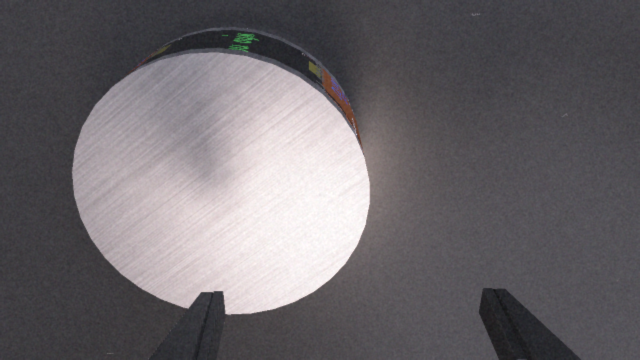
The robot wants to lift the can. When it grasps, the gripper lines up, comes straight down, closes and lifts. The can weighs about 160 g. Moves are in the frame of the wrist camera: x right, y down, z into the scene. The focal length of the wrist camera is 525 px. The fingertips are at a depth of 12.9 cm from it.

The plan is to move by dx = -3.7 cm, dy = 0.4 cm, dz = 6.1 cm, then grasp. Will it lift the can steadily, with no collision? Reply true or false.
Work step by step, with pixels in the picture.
Open fingertips: [153, 273] and [326, 271]
Their height above the table: 1.3 cm
Way in: clear.
The fingers overlap it by 2.2 cm from their tips.
They meet a corner or a slope.
That's too steep for friction to hold.
Answer: false

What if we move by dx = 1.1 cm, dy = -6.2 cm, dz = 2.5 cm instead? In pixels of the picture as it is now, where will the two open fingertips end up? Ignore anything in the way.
[278, 71] and [492, 70]

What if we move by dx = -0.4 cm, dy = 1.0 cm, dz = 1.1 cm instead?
[216, 329] and [451, 327]

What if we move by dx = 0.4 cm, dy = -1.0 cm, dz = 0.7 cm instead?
[245, 258] and [486, 256]

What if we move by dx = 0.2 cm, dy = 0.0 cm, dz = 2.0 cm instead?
[243, 286] and [464, 283]

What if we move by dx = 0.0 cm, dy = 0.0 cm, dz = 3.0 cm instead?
[242, 279] and [450, 277]

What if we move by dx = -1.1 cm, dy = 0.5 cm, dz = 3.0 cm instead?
[206, 295] and [413, 293]
